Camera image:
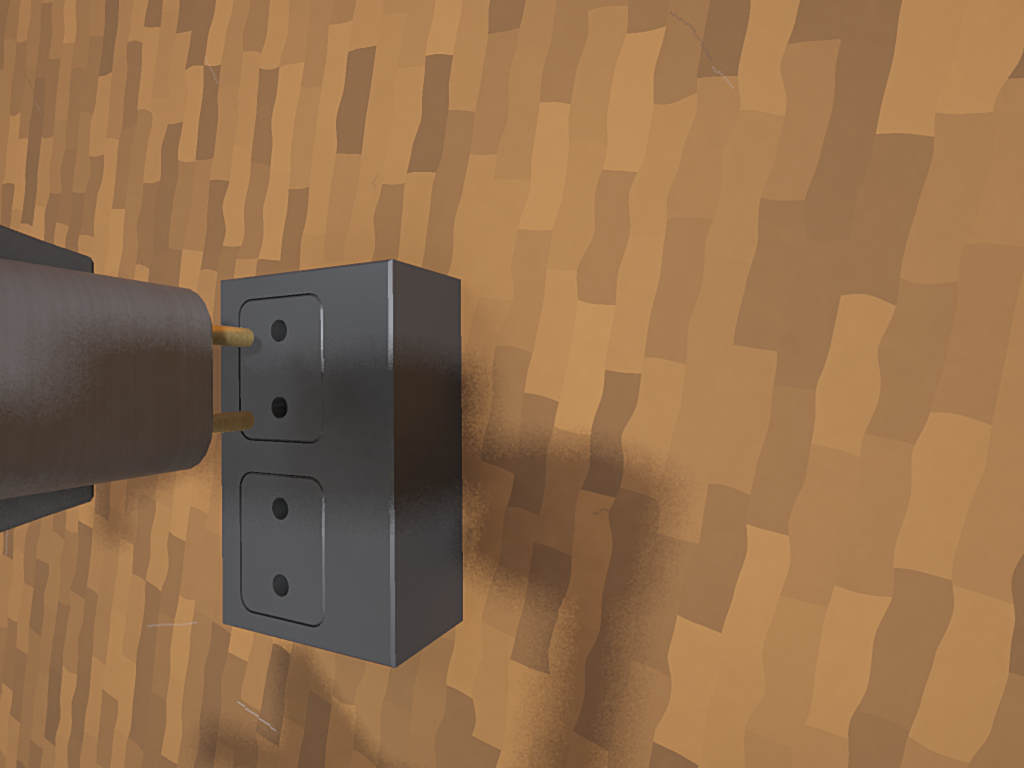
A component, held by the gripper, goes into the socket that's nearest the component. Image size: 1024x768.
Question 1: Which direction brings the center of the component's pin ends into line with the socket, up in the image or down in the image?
Up

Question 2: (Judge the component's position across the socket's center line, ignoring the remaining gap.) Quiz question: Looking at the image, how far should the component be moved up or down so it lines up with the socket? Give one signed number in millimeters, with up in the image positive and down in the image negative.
+2.5 mm

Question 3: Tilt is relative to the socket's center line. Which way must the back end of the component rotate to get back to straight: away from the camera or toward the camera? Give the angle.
Away from the camera, 4°

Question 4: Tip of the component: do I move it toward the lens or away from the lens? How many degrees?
Toward the lens, 4°
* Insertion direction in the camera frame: [0.44, 0.00, 0.90]
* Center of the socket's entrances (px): (279, 369)

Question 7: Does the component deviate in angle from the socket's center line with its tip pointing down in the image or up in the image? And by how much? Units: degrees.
0°
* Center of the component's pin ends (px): (248, 379)
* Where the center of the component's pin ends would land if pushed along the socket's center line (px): (283, 379)
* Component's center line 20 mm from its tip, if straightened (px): (164, 378)
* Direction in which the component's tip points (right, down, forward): [0.37, -0.01, 0.93]
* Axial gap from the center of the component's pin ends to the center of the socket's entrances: 10.1 mm

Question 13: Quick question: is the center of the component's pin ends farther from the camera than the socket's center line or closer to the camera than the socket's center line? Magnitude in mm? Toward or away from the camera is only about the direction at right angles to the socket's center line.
1.5 mm closer

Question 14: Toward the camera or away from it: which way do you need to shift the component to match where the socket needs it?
Away
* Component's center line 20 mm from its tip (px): (169, 379)
